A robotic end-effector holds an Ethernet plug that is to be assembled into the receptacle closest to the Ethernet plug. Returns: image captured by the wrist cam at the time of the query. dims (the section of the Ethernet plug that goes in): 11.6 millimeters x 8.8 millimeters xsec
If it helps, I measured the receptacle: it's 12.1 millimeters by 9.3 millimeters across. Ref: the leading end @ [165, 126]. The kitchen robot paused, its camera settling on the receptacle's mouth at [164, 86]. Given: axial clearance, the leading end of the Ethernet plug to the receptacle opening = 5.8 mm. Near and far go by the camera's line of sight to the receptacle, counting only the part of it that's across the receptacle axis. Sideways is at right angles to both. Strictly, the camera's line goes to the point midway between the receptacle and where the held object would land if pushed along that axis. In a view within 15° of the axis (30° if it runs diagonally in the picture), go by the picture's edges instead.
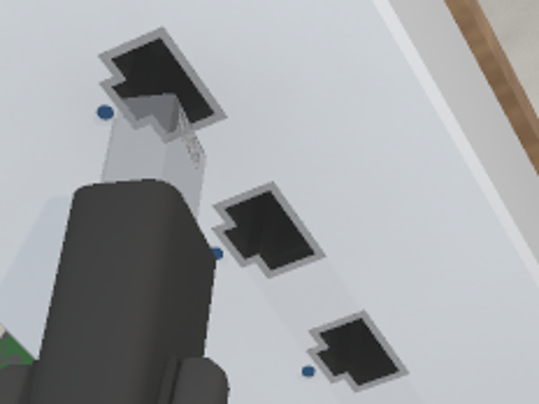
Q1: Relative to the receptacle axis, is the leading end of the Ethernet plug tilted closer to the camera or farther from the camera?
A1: closer

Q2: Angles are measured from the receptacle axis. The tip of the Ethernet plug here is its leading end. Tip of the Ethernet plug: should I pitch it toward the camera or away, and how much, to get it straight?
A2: Away, 14°

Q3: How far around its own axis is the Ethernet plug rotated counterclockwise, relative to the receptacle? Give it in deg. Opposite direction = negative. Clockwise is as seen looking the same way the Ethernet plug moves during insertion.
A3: -16

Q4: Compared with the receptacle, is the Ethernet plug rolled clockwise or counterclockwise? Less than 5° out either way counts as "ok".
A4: clockwise

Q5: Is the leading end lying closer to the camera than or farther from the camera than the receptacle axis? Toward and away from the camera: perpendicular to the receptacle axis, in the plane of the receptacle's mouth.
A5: farther

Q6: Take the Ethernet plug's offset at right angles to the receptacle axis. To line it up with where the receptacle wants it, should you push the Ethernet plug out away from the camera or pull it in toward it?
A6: Pull in

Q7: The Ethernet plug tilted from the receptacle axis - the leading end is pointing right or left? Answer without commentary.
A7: left

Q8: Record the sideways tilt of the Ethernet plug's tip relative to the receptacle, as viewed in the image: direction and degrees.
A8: Left, 5°
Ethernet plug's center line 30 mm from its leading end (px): [128, 338]
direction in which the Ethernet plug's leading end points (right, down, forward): [-0.02, -0.83, 0.55]
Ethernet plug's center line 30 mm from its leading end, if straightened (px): [118, 290]
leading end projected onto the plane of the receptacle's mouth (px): [172, 100]
